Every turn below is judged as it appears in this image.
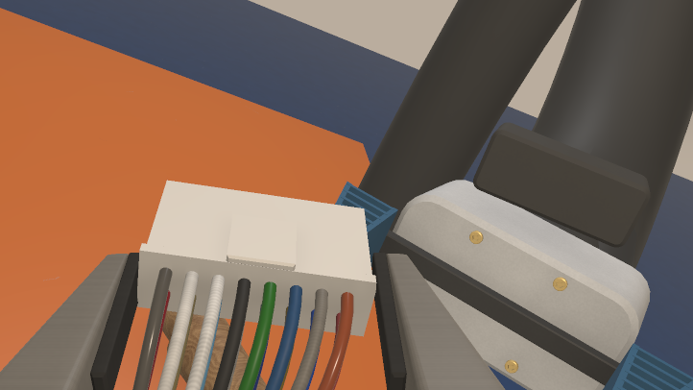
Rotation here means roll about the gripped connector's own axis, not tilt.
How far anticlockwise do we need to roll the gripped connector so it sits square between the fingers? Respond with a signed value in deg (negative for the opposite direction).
9
